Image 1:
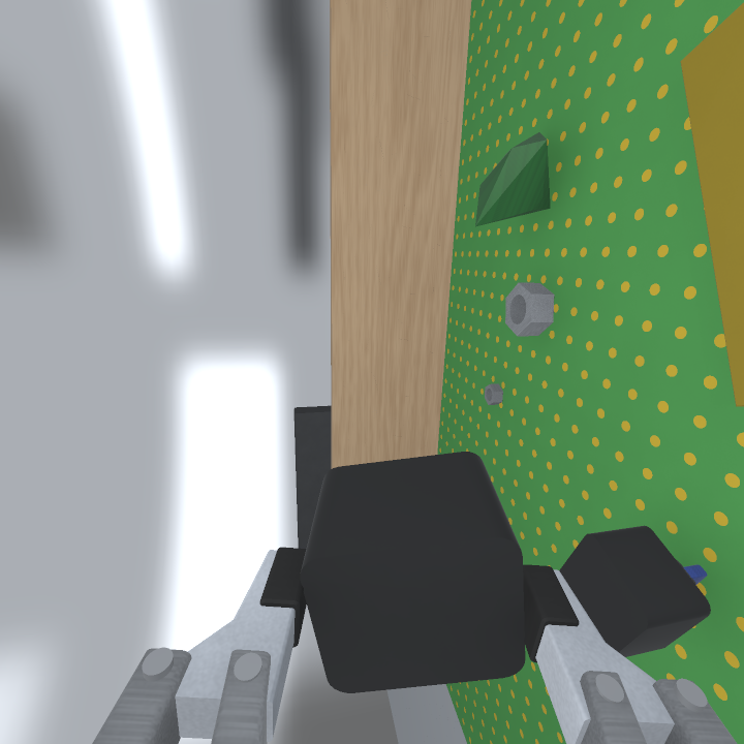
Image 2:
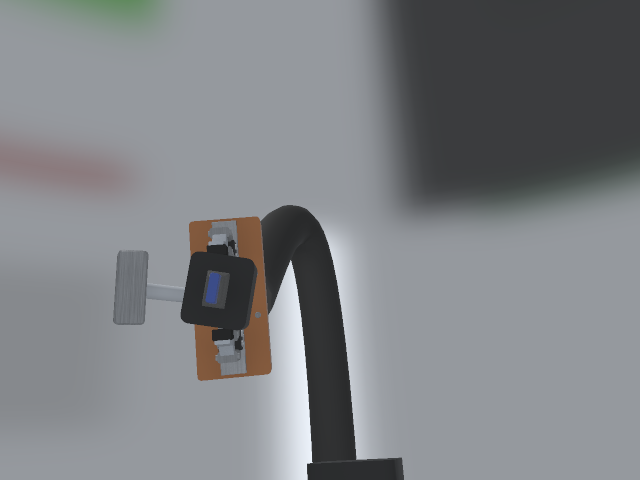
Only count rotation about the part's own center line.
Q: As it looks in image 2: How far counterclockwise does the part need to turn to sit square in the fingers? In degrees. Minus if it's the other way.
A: 13

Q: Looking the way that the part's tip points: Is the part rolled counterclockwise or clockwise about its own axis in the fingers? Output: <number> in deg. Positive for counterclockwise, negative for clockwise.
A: 13

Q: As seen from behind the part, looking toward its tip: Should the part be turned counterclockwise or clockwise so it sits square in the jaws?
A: Clockwise

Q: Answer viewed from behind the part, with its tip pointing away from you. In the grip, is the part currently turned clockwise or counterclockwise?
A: Counterclockwise
